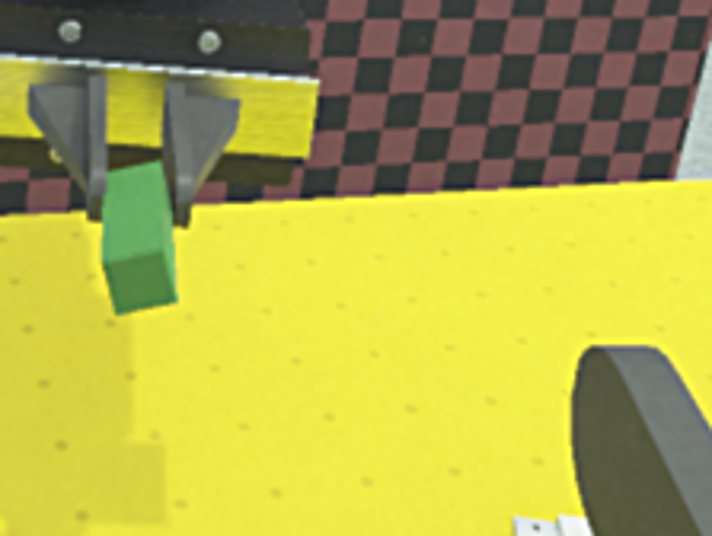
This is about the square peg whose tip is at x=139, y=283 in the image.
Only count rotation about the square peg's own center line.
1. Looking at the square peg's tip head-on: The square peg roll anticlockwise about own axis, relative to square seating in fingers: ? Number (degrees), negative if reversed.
18

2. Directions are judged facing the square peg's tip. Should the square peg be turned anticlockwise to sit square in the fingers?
No

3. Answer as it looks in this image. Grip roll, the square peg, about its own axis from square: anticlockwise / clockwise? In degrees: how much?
Anticlockwise, 18°

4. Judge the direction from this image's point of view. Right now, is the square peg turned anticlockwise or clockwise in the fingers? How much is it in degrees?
Anticlockwise, 18°
